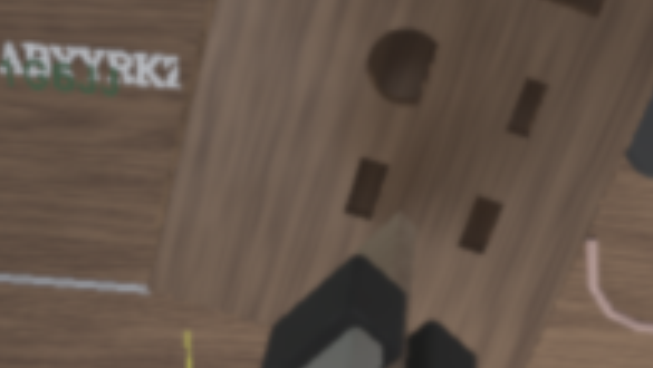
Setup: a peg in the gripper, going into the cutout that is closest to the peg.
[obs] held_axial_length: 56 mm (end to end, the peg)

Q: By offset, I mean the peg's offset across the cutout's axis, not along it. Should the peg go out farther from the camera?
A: No

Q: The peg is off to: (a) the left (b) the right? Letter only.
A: b

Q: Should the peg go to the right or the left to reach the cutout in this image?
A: The left

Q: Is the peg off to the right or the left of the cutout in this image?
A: The right

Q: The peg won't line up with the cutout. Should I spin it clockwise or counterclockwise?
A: Spin it 27° counterclockwise.

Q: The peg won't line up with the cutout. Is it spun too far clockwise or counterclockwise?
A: It's spun 27° too far clockwise.
